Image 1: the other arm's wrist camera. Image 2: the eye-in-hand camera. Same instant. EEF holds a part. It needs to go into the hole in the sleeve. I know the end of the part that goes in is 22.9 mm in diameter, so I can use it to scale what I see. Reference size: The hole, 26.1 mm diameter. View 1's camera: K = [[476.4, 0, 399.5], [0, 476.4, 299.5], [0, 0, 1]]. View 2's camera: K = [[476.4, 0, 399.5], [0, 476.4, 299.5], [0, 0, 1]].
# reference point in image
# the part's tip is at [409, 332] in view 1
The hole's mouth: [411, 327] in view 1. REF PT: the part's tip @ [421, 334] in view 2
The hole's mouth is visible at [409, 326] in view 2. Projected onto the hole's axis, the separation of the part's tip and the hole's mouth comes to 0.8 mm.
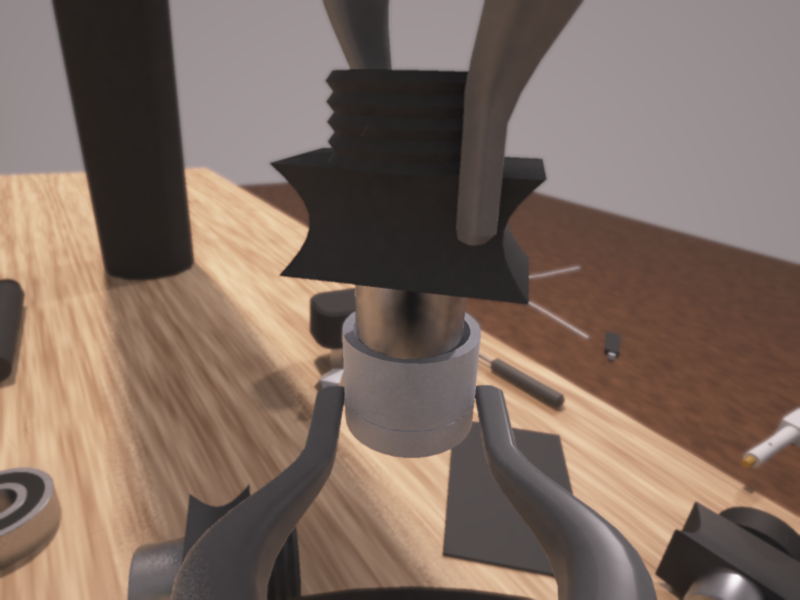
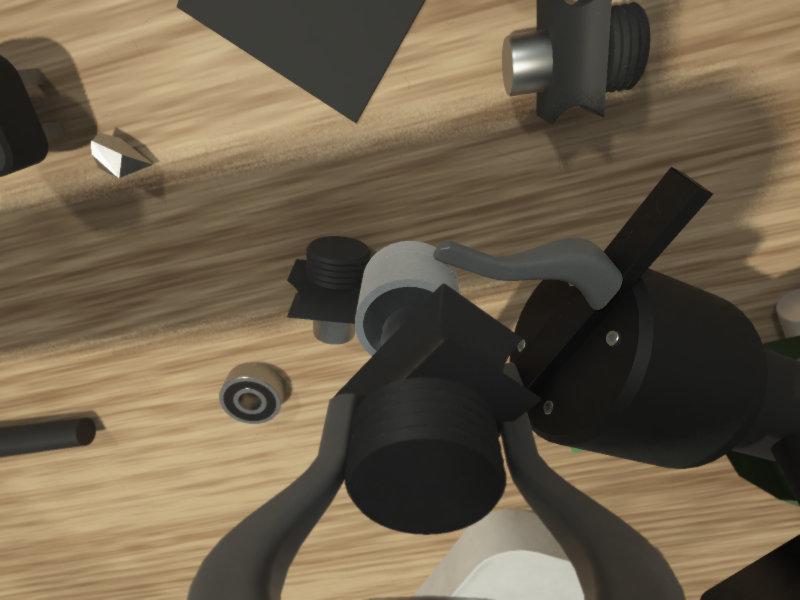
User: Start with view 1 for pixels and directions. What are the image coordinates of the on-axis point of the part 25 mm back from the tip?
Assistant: [413, 218]
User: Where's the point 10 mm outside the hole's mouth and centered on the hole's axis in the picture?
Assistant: [413, 285]
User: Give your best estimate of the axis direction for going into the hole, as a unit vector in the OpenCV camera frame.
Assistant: [-0.02, 0.91, 0.41]
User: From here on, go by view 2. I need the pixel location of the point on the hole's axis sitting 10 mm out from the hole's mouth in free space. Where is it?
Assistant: [408, 348]
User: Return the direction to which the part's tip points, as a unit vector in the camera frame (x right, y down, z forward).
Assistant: [0.03, -0.53, 0.85]
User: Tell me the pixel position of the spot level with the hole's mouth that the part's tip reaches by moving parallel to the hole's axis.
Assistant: [421, 333]
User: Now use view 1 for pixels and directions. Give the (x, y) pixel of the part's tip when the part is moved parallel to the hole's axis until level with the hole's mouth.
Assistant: [409, 336]
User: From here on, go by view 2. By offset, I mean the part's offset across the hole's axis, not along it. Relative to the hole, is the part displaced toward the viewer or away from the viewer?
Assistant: Away from the viewer
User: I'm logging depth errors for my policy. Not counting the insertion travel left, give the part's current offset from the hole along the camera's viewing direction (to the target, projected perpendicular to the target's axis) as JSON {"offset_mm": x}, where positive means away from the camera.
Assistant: {"offset_mm": 2.3}
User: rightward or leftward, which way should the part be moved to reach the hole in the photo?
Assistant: leftward
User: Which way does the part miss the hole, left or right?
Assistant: right
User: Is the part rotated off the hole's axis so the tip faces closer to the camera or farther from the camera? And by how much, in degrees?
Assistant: 0 degrees
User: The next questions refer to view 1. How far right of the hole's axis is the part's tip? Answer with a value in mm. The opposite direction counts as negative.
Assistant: -0.4
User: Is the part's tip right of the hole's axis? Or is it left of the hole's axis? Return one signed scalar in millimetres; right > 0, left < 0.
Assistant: -0.4
